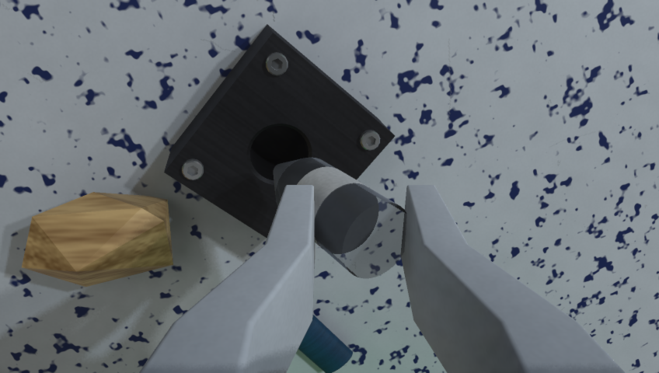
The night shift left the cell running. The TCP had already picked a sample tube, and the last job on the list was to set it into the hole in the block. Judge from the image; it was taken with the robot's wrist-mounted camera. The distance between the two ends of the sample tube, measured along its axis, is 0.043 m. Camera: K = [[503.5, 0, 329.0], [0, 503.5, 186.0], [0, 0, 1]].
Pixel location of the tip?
[280, 170]
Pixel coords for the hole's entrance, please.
[279, 155]
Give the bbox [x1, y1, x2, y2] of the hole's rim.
[250, 126, 308, 182]
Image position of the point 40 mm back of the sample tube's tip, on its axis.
[368, 234]
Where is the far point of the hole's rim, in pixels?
[286, 181]
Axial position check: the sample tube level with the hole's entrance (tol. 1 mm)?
no
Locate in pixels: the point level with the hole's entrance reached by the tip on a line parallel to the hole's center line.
[276, 155]
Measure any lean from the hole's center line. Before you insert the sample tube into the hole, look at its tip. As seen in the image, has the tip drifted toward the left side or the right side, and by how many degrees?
The left side, 20 degrees
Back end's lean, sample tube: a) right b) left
a
